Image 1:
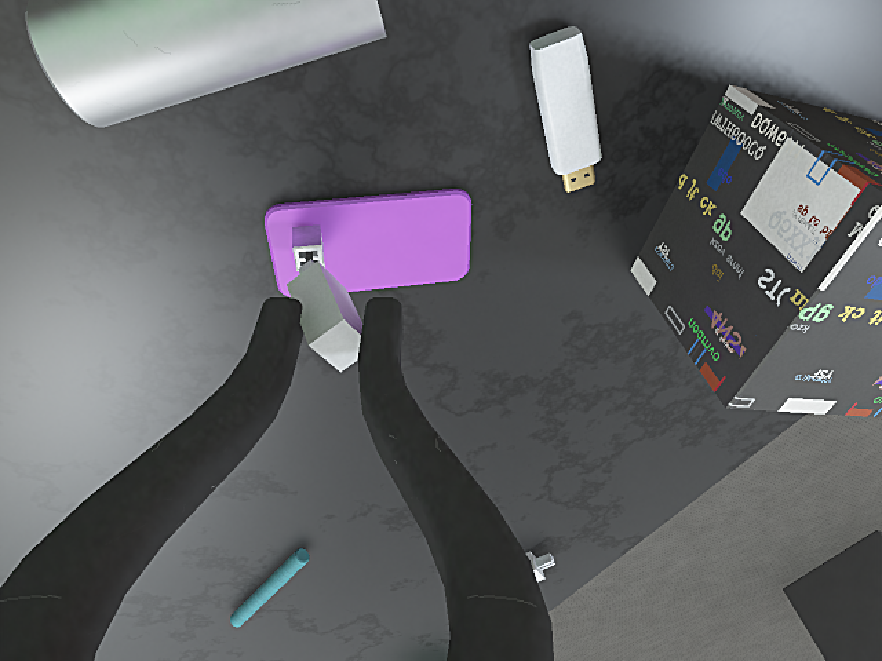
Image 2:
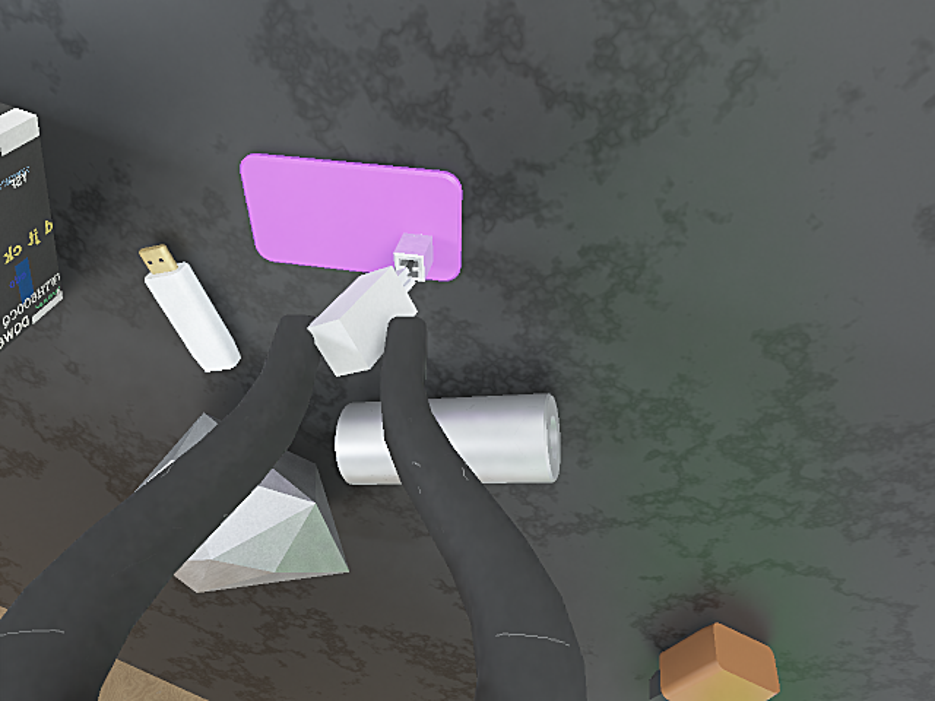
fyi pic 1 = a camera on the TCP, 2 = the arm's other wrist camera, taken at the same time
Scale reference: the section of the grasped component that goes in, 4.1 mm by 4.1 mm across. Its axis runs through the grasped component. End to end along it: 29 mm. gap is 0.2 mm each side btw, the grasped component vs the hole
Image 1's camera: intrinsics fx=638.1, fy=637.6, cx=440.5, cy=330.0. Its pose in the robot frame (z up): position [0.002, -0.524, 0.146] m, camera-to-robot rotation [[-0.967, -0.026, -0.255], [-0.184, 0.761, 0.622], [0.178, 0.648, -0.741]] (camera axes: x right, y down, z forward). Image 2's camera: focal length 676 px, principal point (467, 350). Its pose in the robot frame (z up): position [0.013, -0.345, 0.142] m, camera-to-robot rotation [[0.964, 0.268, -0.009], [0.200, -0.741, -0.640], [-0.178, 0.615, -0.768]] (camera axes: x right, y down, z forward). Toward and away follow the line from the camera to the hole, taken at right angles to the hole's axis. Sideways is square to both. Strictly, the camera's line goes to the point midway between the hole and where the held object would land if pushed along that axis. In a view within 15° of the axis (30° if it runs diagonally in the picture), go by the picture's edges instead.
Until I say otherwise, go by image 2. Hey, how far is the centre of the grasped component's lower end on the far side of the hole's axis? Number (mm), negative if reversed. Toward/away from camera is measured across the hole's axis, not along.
-0.1
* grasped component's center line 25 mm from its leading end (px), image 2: (348, 337)
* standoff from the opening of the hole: 3.9 mm
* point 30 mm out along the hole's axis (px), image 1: (312, 339)
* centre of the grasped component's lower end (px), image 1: (309, 268)
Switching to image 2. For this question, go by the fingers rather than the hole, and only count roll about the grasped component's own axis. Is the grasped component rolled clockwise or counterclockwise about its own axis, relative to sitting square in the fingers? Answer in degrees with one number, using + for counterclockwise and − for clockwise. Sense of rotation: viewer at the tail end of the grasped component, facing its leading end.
29
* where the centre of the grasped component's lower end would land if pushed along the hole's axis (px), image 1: (309, 259)
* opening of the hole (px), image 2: (408, 268)
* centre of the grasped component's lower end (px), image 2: (404, 276)
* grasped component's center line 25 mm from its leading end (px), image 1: (336, 333)
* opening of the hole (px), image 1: (309, 259)
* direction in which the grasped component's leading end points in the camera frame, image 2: [0.37, -0.56, 0.74]
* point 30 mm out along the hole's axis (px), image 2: (371, 347)
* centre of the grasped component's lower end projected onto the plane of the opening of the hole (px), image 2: (408, 267)
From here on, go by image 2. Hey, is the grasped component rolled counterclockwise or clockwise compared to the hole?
counterclockwise
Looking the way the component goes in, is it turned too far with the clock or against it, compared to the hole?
Against it
